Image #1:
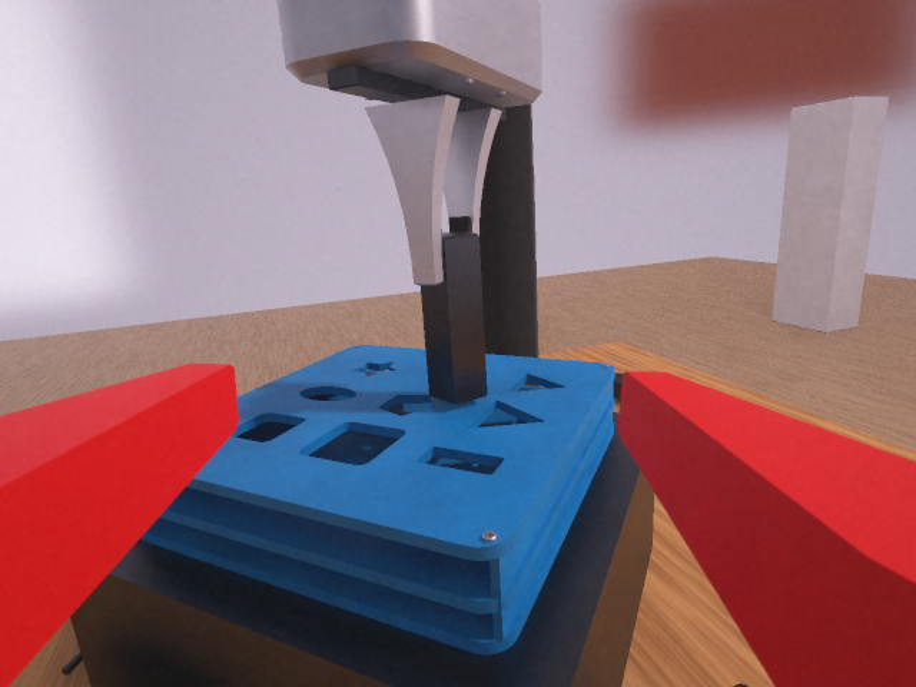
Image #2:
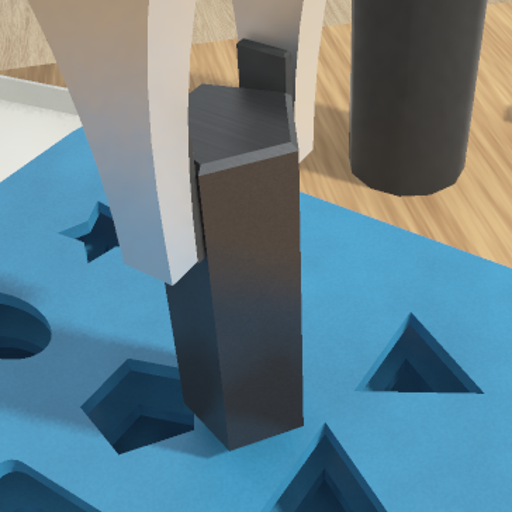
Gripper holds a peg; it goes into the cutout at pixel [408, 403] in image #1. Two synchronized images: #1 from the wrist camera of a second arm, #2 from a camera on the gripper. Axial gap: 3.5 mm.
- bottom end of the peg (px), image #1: (459, 394)
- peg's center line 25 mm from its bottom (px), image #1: (456, 343)
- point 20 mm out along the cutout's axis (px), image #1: (404, 364)
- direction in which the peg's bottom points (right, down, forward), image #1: [0.06, 0.96, 0.26]
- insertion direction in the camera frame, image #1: [0.06, 0.96, 0.26]
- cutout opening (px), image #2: (143, 402)
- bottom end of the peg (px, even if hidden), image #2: (248, 401)
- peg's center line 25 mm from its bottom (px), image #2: (242, 325)
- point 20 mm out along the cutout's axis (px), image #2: (131, 344)
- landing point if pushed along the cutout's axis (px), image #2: (249, 411)
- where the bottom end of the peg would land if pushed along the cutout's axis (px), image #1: (460, 400)
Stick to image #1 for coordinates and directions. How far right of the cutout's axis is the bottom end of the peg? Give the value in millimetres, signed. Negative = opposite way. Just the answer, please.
25
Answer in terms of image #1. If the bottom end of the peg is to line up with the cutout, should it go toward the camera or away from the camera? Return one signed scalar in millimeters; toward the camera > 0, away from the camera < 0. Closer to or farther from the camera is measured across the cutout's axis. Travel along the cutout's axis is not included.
-2
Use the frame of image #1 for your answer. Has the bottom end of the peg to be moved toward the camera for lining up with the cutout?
no
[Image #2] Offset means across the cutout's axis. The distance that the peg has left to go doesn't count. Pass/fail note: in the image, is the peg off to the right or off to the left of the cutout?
Off to the right
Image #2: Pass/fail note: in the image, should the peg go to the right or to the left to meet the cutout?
To the left
